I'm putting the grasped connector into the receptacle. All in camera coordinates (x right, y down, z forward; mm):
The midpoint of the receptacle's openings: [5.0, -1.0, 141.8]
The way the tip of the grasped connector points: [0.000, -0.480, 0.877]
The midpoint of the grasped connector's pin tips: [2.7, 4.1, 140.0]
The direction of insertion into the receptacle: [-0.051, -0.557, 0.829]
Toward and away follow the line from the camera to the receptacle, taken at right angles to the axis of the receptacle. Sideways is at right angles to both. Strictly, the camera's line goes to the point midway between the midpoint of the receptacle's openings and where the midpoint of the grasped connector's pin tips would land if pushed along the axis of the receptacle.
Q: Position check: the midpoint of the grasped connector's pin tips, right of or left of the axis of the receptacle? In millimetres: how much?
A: Left, 2.9 mm
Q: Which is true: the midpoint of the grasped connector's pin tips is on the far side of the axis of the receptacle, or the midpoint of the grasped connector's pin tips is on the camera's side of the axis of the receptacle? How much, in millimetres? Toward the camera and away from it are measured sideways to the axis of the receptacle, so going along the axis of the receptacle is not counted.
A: Far side, 2.9 mm
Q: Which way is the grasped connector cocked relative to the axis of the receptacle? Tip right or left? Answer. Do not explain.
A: Right
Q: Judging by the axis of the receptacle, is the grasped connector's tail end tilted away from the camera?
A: No
